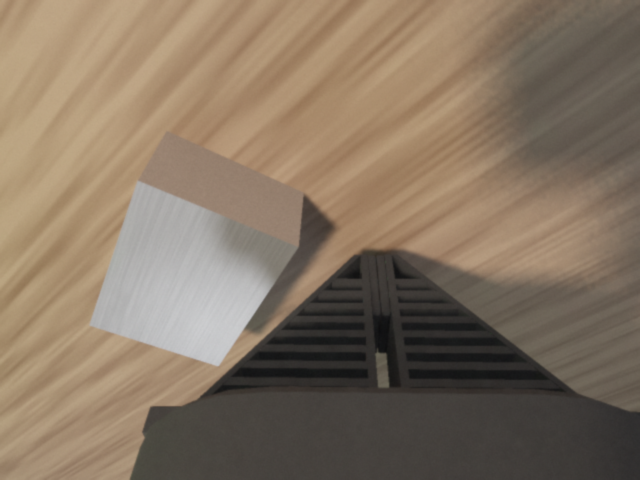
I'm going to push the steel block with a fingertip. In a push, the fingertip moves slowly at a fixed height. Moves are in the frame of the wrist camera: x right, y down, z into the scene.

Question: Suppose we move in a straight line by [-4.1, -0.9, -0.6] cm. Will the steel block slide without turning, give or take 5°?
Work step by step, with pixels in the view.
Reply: The push goes from [374, 275] to [216, 240].
In the view, it goes mostly left.
The center of mass is at [195, 259]. Projected to the push's height, it's at [199, 247].
The push's line passes above the center of mass.
Pushing left, above the center of mass, turns it counterclockwise.
Answer: No.

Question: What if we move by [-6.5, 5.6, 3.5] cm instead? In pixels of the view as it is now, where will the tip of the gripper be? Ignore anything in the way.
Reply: [170, 432]

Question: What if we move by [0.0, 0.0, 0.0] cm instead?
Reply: [374, 276]

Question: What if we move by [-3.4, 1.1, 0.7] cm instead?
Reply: [250, 312]
